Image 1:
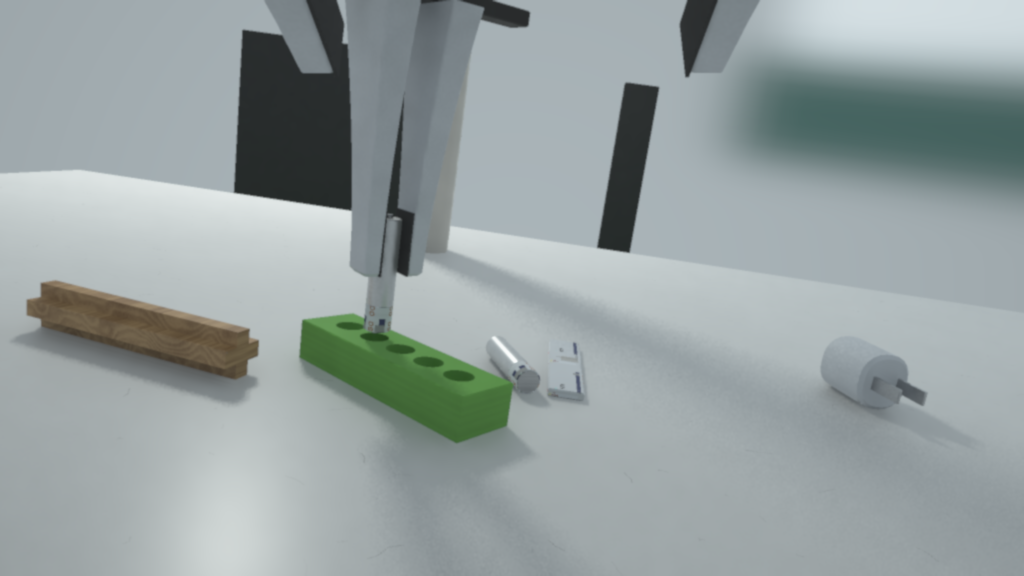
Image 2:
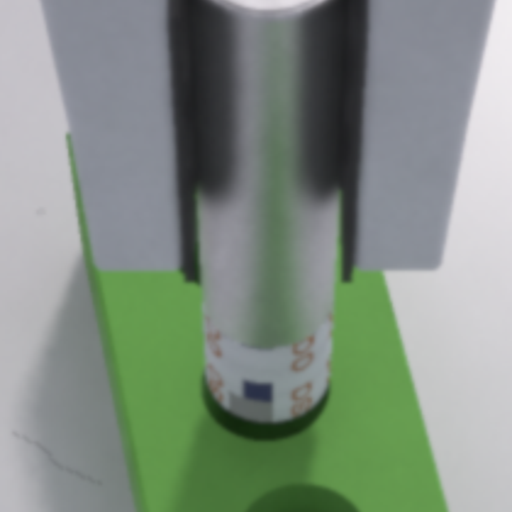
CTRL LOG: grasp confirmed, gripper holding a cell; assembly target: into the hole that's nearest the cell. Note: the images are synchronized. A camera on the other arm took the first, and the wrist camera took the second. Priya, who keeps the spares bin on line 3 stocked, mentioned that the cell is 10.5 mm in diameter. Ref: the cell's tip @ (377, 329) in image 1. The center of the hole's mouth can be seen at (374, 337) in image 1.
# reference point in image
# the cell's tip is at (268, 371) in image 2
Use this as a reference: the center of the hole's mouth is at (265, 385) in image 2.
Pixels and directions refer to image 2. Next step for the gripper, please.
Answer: Move the cell 1.0 mm to the far side. Then guide it straight in.
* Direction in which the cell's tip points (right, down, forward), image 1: [-0.14, 0.97, 0.21]
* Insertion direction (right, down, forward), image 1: [-0.14, 0.97, 0.21]
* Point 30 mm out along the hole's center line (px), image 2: (264, 138)
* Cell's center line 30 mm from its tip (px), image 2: (268, 114)
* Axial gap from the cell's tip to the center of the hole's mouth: 3.4 mm
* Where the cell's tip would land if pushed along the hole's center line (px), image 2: (268, 395)
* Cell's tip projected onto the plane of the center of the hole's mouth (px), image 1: (376, 337)
